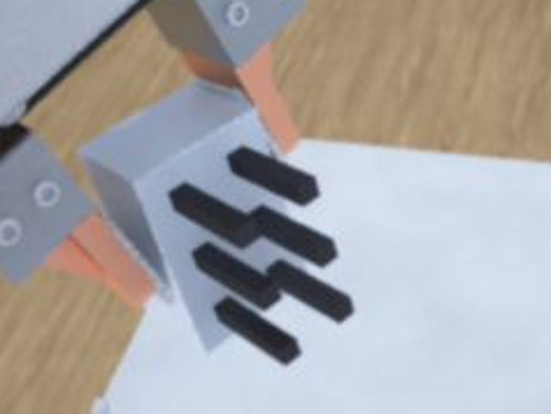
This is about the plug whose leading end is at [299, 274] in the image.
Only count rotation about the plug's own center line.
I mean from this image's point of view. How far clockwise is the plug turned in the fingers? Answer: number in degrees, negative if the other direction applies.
14
